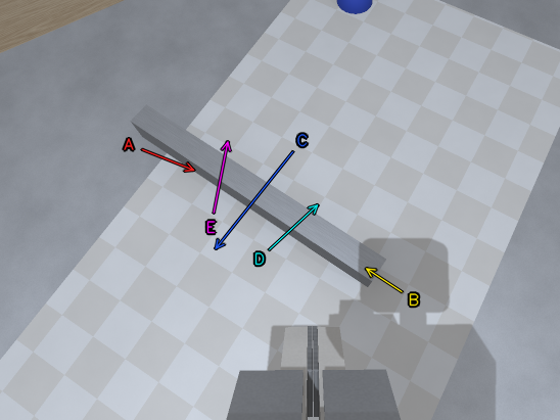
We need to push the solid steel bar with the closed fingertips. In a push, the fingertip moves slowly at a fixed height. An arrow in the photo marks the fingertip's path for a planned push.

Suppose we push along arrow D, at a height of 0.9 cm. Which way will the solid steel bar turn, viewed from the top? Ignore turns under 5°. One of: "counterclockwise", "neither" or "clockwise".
counterclockwise
